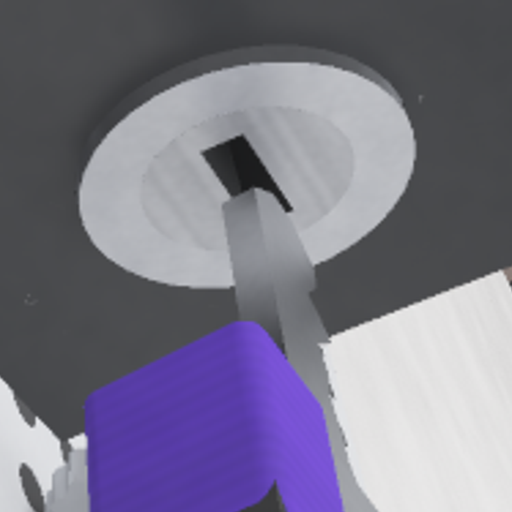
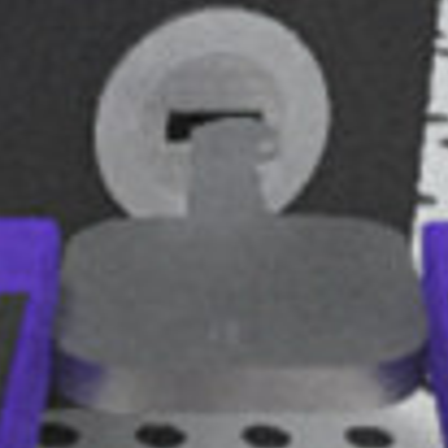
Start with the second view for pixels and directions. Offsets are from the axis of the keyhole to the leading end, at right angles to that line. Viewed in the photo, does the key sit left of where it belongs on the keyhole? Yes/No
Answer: No

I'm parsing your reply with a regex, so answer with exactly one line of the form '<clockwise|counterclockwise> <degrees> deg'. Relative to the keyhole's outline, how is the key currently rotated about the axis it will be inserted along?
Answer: counterclockwise 5 deg

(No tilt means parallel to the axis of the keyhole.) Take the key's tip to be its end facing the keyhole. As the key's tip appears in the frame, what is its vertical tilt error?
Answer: Tip tilted down

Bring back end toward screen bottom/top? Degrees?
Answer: Toward screen bottom, 2°

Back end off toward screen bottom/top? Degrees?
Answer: Toward screen top, 2°

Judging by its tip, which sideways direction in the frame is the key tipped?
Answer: Right

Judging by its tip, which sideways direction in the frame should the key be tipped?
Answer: Left

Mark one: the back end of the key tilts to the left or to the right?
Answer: left
